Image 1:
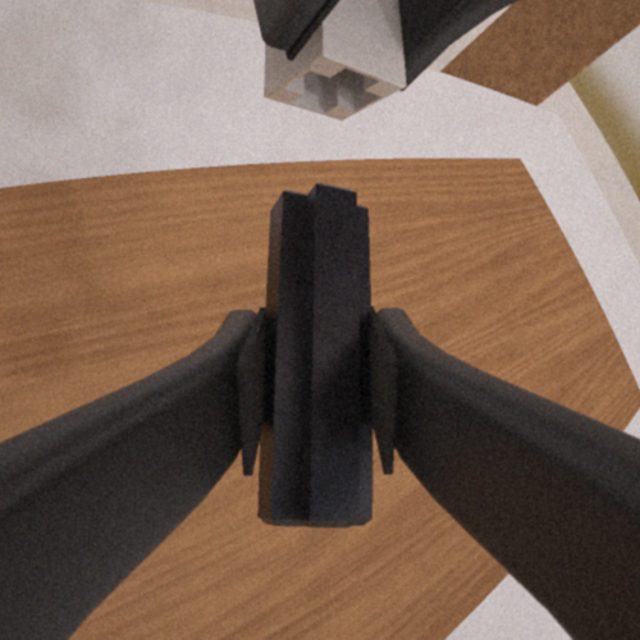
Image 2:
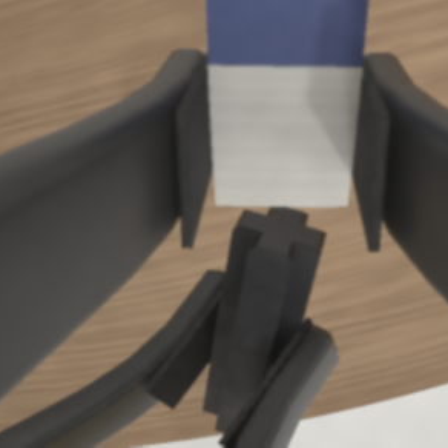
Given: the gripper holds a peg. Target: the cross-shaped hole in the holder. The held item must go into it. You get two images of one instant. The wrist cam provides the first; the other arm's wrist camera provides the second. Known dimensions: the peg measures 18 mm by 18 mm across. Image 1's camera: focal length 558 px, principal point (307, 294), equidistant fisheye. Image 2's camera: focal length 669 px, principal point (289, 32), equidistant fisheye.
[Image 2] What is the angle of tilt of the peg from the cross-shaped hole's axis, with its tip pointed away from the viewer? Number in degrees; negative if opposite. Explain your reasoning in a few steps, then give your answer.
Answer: Tip at (281, 228)
50 mm back along its center line: (246, 385)
If it were straight, that would be at (277, 359)
The difference has a component of 29.7 px toward the viewer
At about 3.34 px/mm, that's 29.7 / 3.34 = 8.9 mm
Its tail end leans asin(8.9 / 50) = 10° that way, so its tip points away from the viewer
Final answer: 10
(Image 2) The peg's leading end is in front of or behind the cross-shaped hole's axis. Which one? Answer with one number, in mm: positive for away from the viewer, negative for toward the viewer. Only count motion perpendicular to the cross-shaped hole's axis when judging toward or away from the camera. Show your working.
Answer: Image 2: tip at (281, 228), cross-shaped hole at (281, 164)
Image 1: tip at (319, 204), cross-shaped hole at (334, 92)
Let g be the gap along the axis, d the offset away from image 2's camera, and s the offset to the right in image 2
s ≈ 0.4 mm
In image 2 it looks 12.7 mm out along the axis: 0.75 g - 0.66 d = 12.7
In image 1 it looks 22.5 mm out along the axis: 0.88 g + 0.38 d + 0.28 s = 22.5
Solving: g = 22.6 mm, d = 6.5 mm
Final answer: 6.5
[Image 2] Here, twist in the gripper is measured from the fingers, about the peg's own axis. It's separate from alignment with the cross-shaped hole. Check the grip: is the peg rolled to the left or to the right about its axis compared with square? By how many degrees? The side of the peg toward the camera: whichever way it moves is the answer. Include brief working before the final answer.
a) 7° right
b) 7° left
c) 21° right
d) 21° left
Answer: Across its tip, its midline runs from (244, 217) to (319, 238)
Square in the fingers, that would run from (250, 210) to (313, 245)
So it's rolled about 21° to the right
Final answer: c
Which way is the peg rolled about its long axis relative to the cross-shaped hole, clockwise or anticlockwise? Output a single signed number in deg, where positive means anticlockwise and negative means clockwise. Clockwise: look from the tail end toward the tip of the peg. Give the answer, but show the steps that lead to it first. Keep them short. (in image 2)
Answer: Across its tip, its midline runs from (244, 217) to (319, 238)
Matched to the cross-shaped hole, that would run from (242, 223) to (319, 232)
So it's rolled about 15° anticlockwise
Final answer: 15
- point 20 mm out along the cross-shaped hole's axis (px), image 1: (336, 183)
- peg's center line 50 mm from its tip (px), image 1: (315, 458)
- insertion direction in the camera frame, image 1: [-0.01, -0.99, 0.13]
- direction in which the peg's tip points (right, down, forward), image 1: [0.02, -0.94, 0.35]
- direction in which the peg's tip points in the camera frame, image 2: [0.18, -0.93, -0.34]
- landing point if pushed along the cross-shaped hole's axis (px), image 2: (283, 141)
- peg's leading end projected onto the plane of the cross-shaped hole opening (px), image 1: (318, 104)
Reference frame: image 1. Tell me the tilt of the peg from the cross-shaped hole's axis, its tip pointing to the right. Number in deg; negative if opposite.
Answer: 1
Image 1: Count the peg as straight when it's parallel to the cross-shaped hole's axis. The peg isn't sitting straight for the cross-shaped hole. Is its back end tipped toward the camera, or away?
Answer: Toward
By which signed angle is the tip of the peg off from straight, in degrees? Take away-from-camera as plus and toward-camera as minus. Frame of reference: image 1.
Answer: +13°
